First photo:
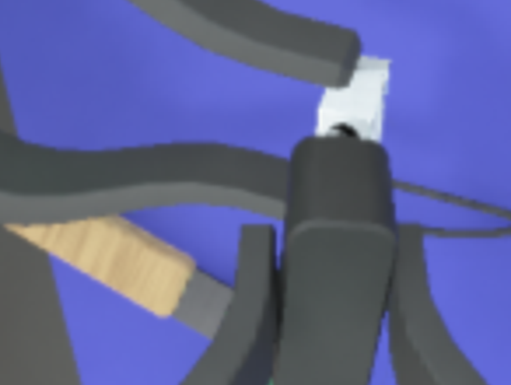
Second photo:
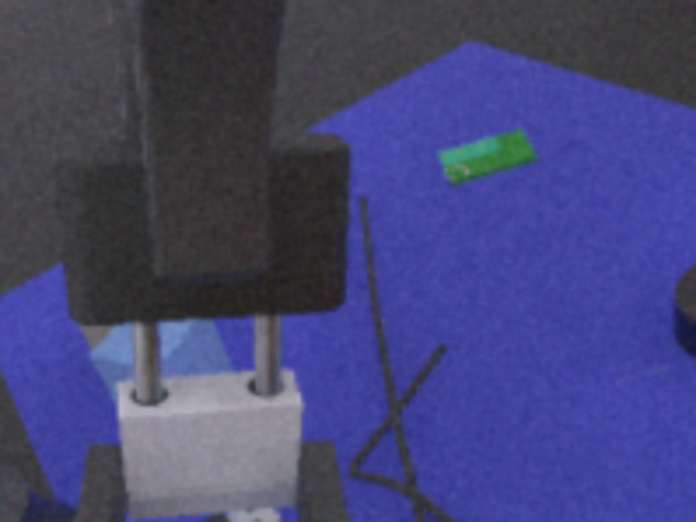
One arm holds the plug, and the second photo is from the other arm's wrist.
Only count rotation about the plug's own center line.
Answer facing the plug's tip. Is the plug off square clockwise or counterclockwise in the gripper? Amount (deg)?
Counterclockwise, 7 degrees
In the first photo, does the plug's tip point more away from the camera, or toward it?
Away
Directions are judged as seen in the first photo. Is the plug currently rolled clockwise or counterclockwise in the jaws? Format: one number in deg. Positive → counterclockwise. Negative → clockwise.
-7
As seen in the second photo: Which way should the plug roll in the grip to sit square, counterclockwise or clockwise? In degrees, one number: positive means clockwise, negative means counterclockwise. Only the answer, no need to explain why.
-7
